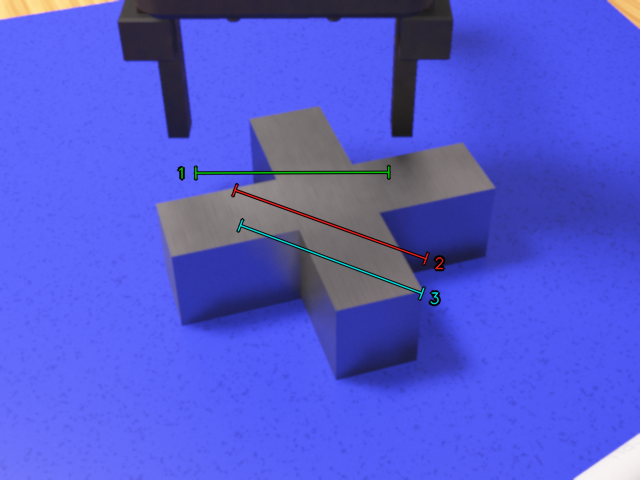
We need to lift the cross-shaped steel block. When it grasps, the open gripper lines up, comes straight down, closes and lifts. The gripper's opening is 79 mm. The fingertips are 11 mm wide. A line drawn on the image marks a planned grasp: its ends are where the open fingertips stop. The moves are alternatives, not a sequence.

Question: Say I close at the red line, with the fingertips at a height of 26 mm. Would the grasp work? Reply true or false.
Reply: true

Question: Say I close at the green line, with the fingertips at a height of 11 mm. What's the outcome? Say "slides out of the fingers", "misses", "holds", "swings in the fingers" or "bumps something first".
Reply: swings in the fingers
